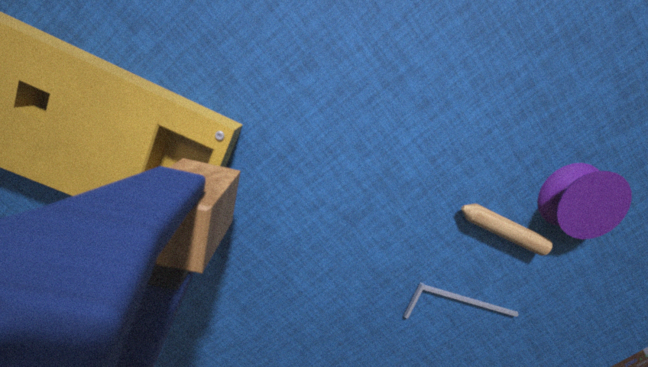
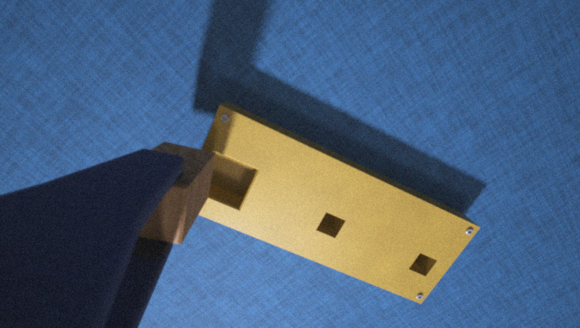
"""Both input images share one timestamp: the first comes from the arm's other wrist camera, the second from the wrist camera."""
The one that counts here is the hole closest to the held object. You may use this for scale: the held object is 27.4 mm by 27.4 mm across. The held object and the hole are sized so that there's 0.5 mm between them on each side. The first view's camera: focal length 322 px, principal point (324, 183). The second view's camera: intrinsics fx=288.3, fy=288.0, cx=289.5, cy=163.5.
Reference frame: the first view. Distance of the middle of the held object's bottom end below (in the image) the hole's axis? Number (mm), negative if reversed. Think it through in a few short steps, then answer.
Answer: Tip at (209, 190), hole at (176, 163)
Gap along the axis ≈ 10.7 mm
Pushed straight in, it lands at (215, 183)
Its miss has a component of 20.4 px down in the image
Scale that way ≈ 1.86 px/mm
Offset = 20.4 / 1.86 = 11.0 mm
Answer: 11.0
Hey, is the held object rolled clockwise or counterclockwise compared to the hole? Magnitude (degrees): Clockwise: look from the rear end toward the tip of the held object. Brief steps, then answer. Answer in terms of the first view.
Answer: Across its tip, its midline runs from (183, 184) to (234, 195)
Matched to the hole, that would run from (185, 179) to (233, 200)
So it's rolled about 12° counterclockwise
Answer: Counterclockwise, 12°
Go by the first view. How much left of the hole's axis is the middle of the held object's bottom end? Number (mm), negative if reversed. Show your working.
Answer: Tip at (209, 190), hole at (176, 163)
Gap along the axis ≈ 10.7 mm
Pushed straight in, it lands at (215, 183)
Its miss has a component of 36.2 px right
Scale that way ≈ 1.94 px/mm
Offset = 36.2 / 1.94 = 18.7 mm
Answer: -18.7
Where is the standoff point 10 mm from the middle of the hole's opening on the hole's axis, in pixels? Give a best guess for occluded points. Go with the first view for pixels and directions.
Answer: (168, 168)
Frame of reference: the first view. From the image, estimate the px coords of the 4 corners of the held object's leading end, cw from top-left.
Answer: (186, 160), (238, 171), (230, 217), (181, 207)
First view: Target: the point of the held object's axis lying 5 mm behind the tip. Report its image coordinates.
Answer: (206, 193)
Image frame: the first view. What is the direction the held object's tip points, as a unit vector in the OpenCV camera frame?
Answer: [-0.03, -0.31, 0.95]
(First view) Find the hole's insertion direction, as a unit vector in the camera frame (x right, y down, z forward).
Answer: [-0.03, -0.31, 0.95]
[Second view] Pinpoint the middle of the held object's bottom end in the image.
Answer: (187, 169)
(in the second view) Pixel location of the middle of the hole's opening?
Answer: (226, 180)
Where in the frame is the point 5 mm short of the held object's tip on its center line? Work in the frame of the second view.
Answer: (184, 172)
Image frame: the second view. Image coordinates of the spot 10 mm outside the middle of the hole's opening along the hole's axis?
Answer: (223, 187)
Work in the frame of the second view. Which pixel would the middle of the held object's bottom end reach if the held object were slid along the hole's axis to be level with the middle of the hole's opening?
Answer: (193, 163)
